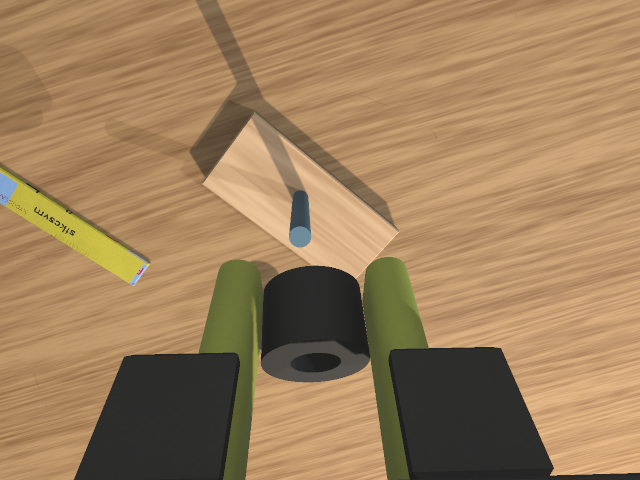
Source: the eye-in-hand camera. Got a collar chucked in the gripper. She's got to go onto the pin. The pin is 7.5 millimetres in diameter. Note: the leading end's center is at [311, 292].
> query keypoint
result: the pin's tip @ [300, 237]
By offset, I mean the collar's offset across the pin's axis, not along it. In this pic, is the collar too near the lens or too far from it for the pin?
Too far
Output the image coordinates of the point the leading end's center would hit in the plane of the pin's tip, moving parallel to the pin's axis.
[309, 245]
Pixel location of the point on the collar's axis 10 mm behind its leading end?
[313, 329]
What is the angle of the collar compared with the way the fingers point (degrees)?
10.7
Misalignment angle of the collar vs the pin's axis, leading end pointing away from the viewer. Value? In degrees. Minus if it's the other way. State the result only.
-31.4
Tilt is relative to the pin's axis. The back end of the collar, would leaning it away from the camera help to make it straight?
No
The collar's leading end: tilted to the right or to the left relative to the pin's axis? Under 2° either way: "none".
none
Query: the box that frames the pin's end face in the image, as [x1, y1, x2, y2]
[288, 226, 311, 247]
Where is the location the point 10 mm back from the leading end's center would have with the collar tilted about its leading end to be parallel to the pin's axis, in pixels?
[313, 312]
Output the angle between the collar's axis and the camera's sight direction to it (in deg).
58.6
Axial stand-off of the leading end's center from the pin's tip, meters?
0.0345 m
